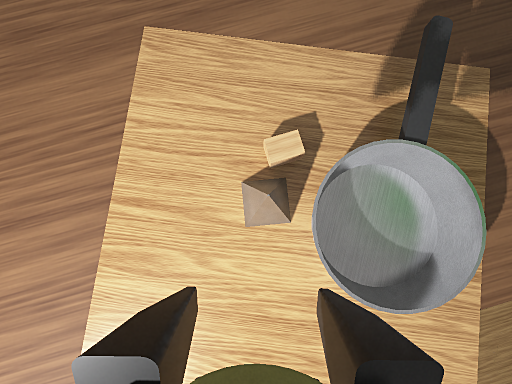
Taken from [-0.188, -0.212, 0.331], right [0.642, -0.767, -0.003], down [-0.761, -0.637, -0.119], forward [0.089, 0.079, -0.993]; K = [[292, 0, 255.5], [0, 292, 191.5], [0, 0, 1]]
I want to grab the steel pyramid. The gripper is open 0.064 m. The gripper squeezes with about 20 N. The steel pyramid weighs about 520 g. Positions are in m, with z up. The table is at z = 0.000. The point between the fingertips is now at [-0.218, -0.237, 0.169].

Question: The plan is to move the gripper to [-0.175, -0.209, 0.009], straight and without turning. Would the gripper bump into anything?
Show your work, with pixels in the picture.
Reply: Path of the gripper's tip: [257, 299] to [262, 216]
Height above the table: 0.169 m to 0.009 m
After 0.138 m, a finger hits the pan at [315, 245].
Answer: Yes.
